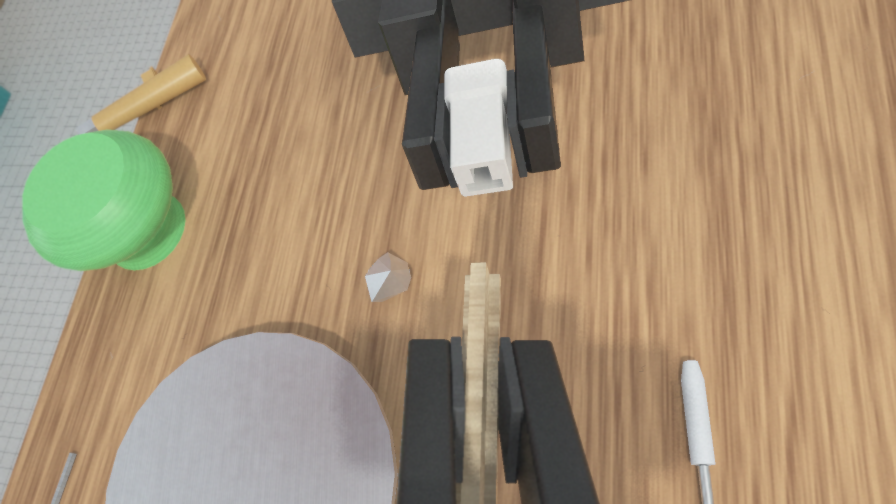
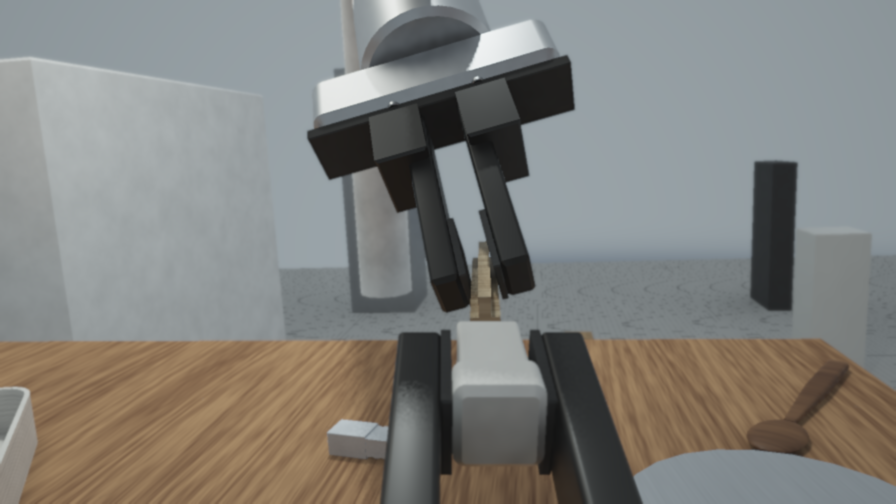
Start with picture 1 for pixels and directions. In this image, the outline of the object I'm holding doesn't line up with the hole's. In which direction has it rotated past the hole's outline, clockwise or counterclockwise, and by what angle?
Clockwise, 3°.
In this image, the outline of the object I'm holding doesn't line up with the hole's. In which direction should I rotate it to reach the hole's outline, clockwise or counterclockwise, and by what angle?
Counterclockwise, 3°.
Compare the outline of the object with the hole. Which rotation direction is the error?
Clockwise
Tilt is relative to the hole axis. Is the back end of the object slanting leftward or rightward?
It slants leftward.
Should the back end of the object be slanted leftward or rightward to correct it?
It should be slanted rightward.
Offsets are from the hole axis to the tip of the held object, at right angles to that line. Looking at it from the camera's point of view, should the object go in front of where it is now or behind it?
front
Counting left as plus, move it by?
-1 mm
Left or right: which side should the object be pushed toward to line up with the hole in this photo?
right
